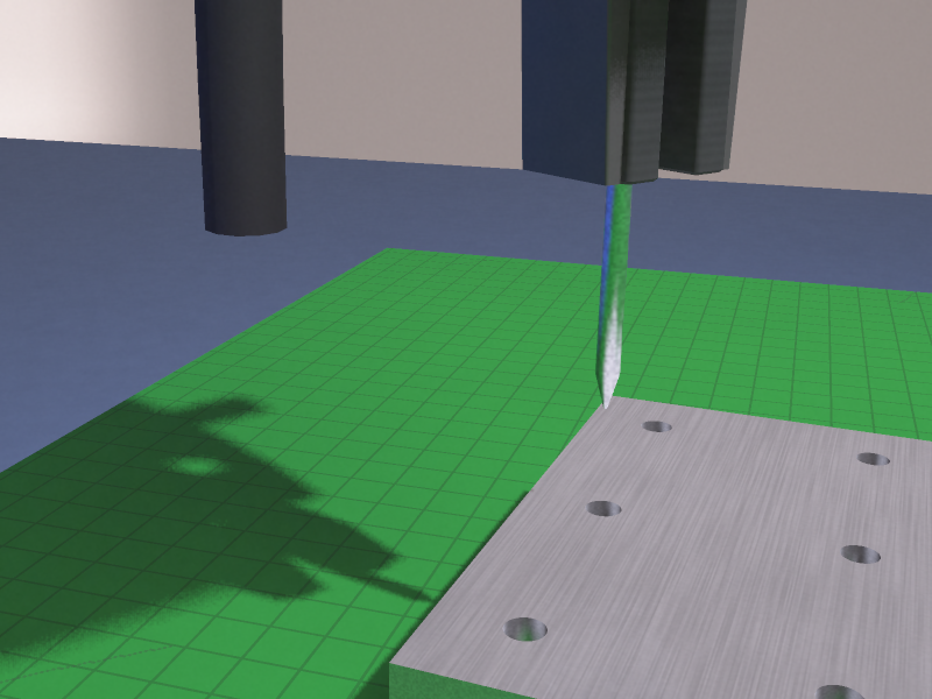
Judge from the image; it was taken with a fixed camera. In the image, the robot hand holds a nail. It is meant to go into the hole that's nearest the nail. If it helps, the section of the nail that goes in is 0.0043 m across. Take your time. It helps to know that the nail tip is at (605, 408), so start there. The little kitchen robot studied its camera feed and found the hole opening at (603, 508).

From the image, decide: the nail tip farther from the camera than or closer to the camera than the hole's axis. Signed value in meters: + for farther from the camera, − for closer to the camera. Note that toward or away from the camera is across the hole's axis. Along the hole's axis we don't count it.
0.000

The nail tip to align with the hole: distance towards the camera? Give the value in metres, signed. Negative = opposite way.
0.000

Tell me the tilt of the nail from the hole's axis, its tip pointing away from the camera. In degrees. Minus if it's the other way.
-0.4

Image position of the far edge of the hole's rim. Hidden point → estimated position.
(603, 500)

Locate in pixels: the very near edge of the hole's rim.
(602, 516)

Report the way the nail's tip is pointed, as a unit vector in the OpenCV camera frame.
[-0.02, 0.95, 0.30]

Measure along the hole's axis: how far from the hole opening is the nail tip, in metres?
0.019 m

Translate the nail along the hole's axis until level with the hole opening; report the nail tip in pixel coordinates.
(599, 508)

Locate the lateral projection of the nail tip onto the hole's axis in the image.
(609, 407)

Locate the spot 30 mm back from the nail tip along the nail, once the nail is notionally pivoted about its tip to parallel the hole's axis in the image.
(614, 239)

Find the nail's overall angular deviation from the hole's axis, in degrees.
0.5°
